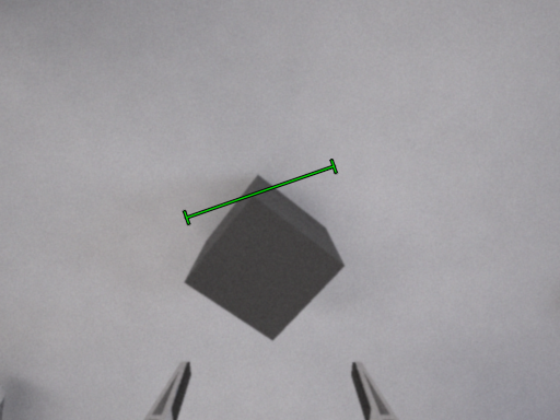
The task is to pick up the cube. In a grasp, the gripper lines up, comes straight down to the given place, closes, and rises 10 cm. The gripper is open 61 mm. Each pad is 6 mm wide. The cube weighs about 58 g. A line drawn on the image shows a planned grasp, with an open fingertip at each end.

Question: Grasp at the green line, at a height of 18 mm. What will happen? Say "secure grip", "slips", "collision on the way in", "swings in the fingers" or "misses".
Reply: slips
